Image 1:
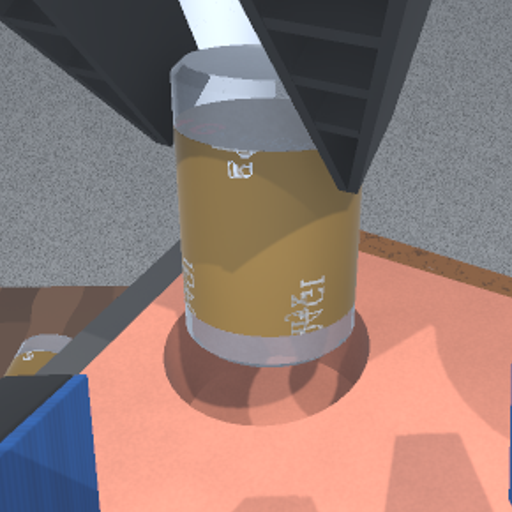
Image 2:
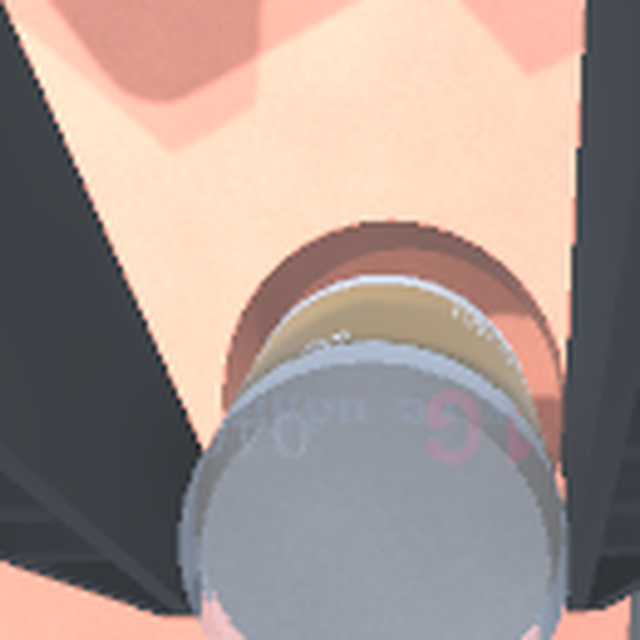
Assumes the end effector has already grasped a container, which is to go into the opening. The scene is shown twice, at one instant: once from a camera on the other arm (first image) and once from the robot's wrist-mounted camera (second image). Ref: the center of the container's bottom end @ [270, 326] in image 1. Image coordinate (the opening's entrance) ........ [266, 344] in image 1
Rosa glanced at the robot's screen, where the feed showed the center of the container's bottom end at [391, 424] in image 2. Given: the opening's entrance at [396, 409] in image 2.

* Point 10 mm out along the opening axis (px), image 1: [263, 309]
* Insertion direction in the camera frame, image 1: [0.02, 0.74, 0.67]
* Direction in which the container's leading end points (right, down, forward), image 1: [-0.03, 0.88, 0.48]
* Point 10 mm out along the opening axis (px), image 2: [388, 408]
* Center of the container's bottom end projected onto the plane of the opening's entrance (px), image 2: [394, 424]
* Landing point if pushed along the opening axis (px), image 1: [272, 339]
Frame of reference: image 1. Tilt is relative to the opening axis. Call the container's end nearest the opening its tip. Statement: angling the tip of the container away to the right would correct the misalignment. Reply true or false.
true
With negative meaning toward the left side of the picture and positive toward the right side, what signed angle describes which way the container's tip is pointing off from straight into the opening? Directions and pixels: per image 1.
-5°
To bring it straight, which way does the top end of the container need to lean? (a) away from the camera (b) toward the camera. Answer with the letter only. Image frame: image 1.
b
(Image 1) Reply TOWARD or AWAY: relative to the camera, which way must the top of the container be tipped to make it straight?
TOWARD
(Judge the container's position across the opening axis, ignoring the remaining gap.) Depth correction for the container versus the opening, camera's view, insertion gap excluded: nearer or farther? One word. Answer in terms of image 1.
nearer
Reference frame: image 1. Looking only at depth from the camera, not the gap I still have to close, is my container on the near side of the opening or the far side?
It's on the far side.
